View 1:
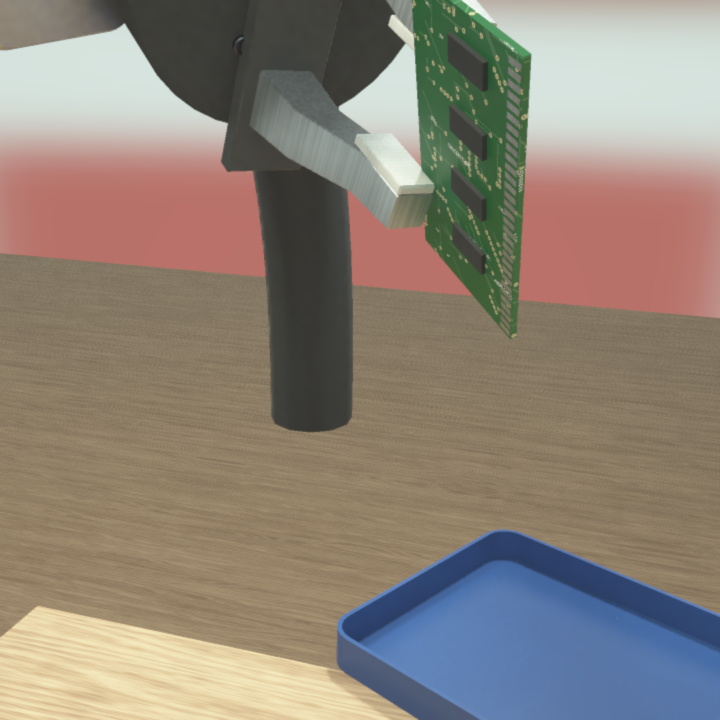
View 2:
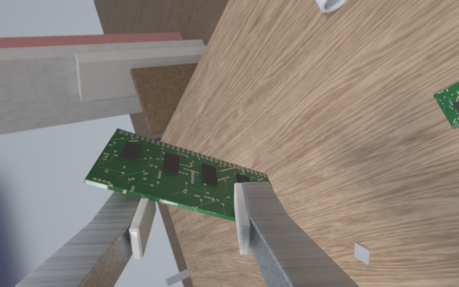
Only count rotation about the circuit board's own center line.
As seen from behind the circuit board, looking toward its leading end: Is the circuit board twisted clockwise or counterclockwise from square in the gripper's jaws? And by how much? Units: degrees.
22° clockwise
